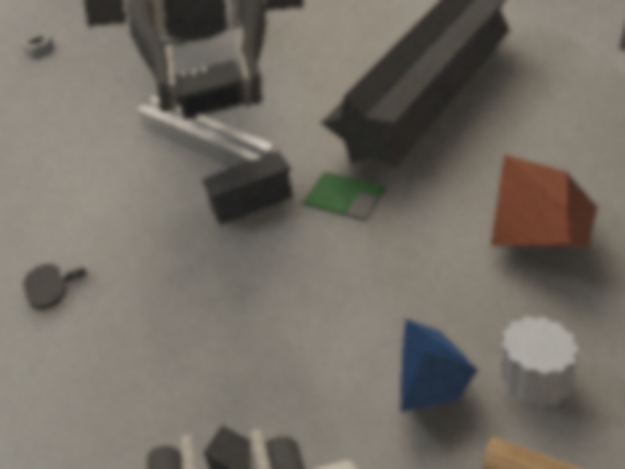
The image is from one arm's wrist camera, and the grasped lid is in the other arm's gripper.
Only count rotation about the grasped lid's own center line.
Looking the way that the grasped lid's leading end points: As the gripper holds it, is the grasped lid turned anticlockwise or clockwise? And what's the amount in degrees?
Clockwise, 12°
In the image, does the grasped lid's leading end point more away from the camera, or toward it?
Toward
